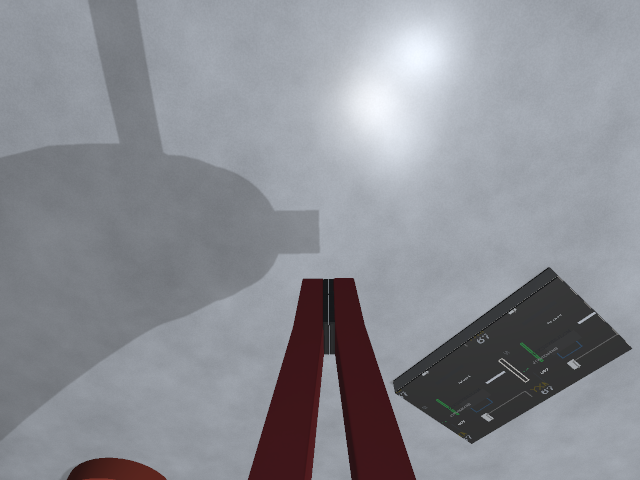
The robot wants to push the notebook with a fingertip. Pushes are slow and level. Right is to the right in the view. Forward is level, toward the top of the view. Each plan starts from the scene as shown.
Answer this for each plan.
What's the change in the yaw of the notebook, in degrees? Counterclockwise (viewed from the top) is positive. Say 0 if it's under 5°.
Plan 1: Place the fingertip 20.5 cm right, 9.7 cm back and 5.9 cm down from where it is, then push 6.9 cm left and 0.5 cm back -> 18
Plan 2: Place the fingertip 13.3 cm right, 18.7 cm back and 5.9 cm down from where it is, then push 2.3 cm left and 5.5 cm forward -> -24
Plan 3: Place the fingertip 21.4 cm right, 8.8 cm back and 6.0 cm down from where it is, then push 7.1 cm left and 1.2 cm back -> 20
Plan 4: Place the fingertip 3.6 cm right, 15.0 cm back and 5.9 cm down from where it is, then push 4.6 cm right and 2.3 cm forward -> 0
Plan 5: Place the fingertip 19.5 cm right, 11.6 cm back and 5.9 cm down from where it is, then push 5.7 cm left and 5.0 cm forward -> 38
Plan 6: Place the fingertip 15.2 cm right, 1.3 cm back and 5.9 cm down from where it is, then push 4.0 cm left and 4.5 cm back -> 20
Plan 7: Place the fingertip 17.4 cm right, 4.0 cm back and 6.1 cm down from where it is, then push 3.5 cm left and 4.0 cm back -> 0
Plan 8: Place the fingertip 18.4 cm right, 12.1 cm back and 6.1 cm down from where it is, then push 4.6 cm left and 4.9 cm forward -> 37
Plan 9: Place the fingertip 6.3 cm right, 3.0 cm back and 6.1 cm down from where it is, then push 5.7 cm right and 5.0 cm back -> -19
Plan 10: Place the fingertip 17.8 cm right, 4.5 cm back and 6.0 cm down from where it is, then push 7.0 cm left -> 30
